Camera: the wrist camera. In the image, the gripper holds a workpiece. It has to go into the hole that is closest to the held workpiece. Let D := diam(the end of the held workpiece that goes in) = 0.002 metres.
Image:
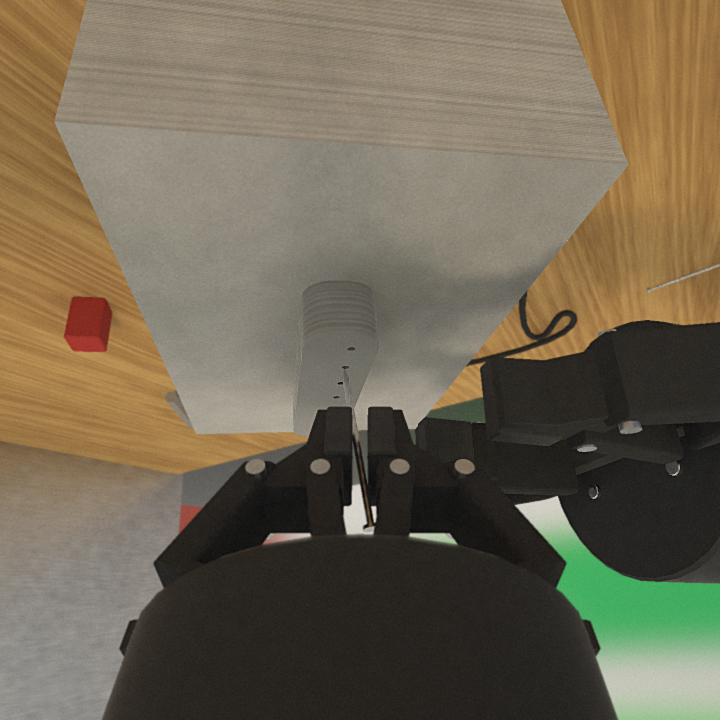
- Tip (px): [343, 369]
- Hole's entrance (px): [351, 348]
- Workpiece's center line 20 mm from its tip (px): [353, 425]
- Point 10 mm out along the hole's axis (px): [353, 377]
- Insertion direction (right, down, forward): [-0.07, -0.90, 0.43]
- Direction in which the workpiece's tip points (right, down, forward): [-0.16, -0.81, 0.57]
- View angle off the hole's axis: 63°
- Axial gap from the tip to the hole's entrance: 6.8 mm
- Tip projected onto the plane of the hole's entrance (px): [342, 349]

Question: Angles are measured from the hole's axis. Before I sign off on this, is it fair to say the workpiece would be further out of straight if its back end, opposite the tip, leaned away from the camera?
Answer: No

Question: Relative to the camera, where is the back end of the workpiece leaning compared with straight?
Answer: Toward the camera

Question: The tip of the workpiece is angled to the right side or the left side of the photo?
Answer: It is angled to the left side.

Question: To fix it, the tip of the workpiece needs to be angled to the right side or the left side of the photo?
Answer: It needs to be angled to the right side.

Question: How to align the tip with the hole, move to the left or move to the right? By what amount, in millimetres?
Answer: Right, 2.8 mm

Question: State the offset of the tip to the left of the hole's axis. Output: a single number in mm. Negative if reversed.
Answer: 2.8
